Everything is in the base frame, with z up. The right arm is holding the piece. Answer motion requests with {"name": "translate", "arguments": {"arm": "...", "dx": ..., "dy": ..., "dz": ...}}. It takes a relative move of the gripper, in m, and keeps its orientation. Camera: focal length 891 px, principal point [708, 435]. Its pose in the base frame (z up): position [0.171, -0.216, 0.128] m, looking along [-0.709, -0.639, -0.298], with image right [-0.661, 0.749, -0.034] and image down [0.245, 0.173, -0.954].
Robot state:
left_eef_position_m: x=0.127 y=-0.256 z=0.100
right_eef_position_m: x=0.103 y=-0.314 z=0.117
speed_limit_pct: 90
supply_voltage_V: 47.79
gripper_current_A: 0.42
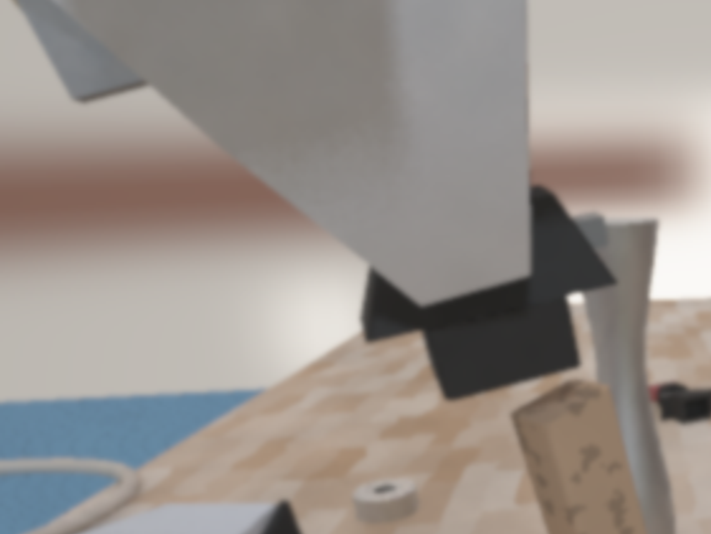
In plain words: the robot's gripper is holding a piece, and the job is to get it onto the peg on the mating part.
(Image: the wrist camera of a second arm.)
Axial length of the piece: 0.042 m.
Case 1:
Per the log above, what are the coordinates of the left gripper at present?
x=0.127 y=-0.256 z=0.100

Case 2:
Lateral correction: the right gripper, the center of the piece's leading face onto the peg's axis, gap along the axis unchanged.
{"name": "translate", "arguments": {"arm": "right", "dx": -0.006, "dy": 0.001, "dz": 0.001}}
